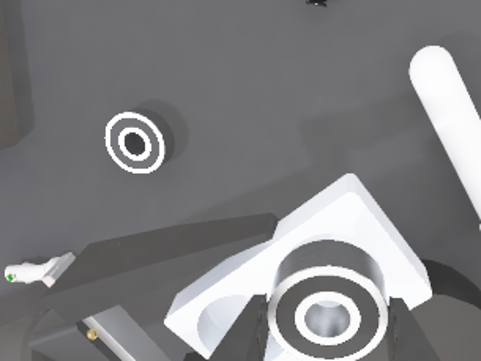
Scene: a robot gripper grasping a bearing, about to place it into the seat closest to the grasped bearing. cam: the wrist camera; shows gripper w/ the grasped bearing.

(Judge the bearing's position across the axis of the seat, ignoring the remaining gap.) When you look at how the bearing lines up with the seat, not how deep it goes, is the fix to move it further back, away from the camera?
Yes
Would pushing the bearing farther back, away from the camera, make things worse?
No
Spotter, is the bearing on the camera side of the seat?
Yes
